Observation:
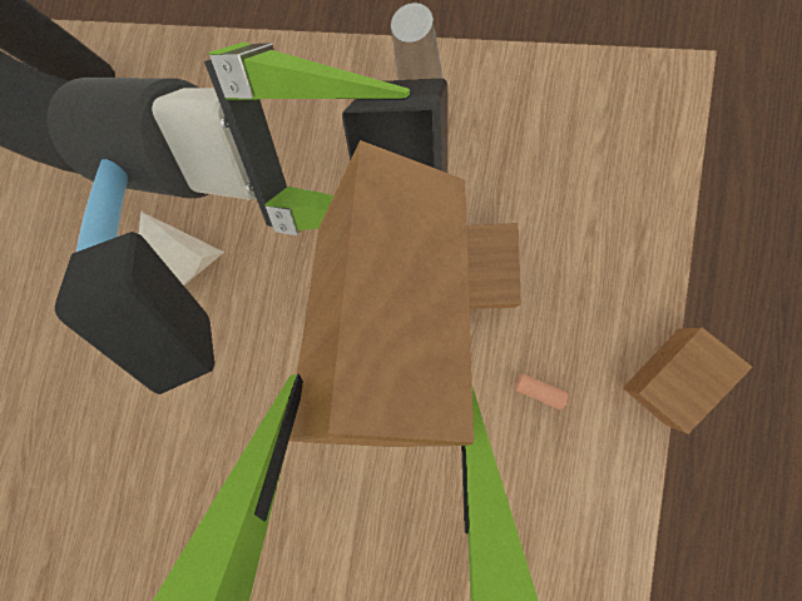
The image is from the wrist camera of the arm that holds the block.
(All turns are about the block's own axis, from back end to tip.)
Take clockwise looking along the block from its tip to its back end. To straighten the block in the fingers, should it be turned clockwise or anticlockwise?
clockwise
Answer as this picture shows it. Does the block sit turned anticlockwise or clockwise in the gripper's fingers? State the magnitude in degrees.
clockwise, 31.7°
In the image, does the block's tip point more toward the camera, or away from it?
away
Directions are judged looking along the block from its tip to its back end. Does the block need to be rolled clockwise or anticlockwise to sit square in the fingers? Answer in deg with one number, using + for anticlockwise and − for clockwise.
-31.7
